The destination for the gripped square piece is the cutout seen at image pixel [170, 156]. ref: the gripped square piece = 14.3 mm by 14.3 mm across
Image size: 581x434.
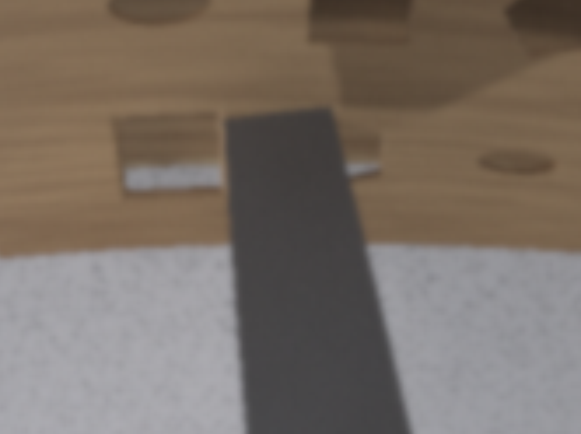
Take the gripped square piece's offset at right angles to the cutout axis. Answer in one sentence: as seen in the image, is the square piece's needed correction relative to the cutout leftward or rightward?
Its needed correction is leftward.
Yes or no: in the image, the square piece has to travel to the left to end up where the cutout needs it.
Yes
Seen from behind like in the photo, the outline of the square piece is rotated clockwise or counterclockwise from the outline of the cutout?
counterclockwise
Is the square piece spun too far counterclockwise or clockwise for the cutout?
Counterclockwise
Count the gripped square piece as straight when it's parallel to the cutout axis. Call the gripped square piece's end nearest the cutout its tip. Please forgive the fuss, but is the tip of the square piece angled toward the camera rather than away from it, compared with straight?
No
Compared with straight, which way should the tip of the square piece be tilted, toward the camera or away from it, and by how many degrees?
Toward the camera, 5°
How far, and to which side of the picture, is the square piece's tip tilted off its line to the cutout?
4° to the left
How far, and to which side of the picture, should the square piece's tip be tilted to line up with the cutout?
4° to the right
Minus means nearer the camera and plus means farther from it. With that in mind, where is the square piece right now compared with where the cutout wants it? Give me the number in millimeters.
-6.1 mm
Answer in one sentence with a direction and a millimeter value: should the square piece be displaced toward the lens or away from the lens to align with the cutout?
It should be displaced 6.1 mm away from the lens.
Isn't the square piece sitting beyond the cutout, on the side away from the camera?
No
